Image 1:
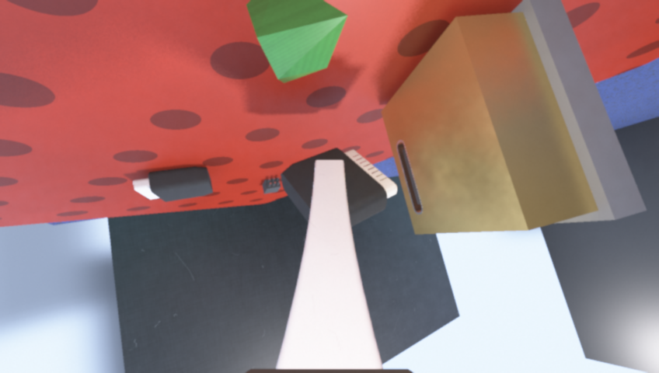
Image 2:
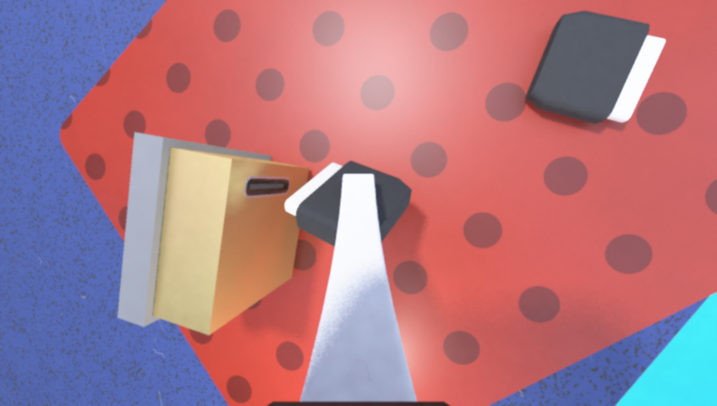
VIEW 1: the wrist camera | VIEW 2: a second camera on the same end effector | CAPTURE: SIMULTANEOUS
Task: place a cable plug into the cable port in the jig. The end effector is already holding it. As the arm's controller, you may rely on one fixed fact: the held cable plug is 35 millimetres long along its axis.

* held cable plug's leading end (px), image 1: (372, 170)
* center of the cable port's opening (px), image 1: (409, 176)
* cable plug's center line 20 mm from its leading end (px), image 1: (332, 188)
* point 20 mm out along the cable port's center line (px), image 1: (364, 186)
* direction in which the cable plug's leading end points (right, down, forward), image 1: [0.84, -0.37, 0.40]
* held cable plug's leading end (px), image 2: (311, 185)
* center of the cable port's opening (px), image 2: (270, 186)
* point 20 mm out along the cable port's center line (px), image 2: (320, 196)
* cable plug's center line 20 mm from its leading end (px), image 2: (355, 204)
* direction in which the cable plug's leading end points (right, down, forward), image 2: [-0.84, -0.37, 0.40]
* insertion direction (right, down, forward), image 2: [-0.96, -0.20, 0.21]
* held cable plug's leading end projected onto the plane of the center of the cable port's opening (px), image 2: (279, 179)
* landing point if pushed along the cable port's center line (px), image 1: (402, 164)

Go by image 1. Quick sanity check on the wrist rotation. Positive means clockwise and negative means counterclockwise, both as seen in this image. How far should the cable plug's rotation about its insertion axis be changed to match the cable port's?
38°

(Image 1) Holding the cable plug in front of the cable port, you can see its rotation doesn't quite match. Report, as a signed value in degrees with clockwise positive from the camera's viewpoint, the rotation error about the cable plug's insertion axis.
-38 degrees

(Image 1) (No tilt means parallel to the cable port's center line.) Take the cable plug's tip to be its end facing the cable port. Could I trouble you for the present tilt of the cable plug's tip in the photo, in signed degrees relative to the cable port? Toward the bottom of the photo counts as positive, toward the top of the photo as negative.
-11°

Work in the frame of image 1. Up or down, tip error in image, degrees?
Up 11°

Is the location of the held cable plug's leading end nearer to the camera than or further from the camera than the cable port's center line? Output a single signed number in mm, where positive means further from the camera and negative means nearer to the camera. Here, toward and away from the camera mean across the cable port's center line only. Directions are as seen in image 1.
4

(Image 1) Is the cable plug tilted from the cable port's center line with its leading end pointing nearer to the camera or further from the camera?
further

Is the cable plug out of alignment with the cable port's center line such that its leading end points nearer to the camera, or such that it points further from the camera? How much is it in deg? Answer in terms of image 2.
12° further
